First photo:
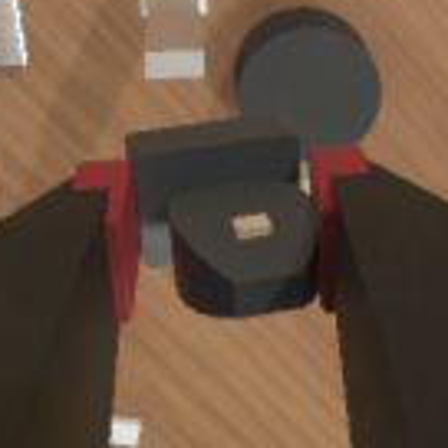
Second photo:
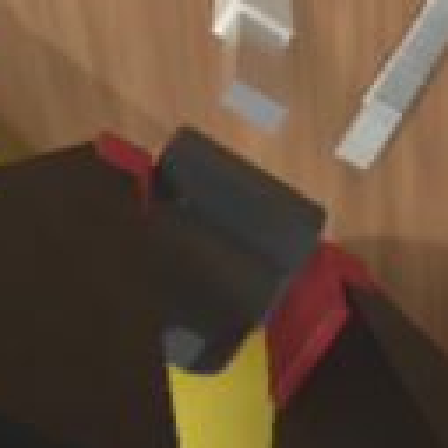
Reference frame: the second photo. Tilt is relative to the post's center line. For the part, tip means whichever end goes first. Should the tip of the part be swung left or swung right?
It should be swung left.

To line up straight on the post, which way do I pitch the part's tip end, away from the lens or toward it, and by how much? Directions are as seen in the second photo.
Toward the lens, 3°

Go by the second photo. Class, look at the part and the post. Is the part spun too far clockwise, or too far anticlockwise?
anticlockwise

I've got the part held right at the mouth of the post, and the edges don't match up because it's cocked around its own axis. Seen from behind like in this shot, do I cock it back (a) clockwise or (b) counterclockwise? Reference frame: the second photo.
a

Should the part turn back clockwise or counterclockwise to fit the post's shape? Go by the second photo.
clockwise

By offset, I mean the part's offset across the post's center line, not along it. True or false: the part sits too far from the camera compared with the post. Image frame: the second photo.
False

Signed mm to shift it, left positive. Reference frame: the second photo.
-3.9 mm

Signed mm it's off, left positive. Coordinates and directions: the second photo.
3.9 mm
